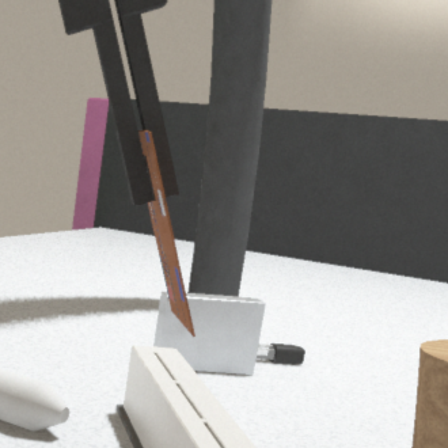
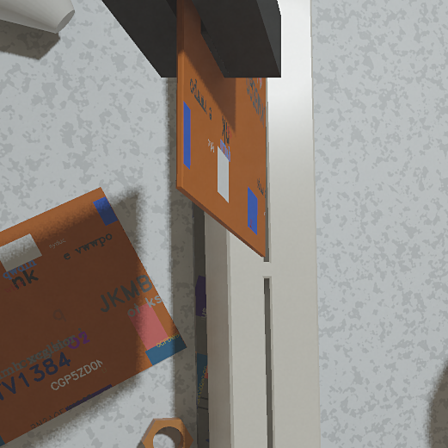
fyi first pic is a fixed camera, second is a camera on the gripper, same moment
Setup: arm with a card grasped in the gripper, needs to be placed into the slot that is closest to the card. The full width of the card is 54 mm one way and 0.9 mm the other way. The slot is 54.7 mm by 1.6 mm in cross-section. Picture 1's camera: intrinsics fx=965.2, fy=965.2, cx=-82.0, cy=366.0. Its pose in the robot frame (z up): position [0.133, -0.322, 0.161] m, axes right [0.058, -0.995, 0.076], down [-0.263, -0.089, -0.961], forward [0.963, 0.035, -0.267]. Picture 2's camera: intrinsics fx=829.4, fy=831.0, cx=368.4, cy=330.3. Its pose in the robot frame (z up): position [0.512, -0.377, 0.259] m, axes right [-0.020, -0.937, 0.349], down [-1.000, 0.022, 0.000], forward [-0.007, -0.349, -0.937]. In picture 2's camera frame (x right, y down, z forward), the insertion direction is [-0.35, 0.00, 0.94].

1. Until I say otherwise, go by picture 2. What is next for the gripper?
Swing the card's tail end 20° right, pivoting on its tip. Move the card 8.5 mm right and 2.3 mm toward the top of the picture. Then guide it straight in.
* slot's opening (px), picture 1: (189, 399)
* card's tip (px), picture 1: (182, 323)
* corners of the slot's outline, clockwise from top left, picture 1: (175, 383), (179, 383), (204, 418), (200, 417)
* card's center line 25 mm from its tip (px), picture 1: (170, 269)
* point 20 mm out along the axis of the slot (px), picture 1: (195, 357)
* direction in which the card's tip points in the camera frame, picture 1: [0.27, 0.94, 0.22]
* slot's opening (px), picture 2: (264, 160)
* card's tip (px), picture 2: (263, 138)
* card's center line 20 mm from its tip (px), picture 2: (251, 114)
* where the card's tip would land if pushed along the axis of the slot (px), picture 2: (233, 167)
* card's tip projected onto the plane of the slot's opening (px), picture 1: (171, 399)
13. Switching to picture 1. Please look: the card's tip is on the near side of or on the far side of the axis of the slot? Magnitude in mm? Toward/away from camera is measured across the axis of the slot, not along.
4.1 mm to the near side
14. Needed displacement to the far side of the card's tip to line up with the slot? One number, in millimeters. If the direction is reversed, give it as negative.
4.1
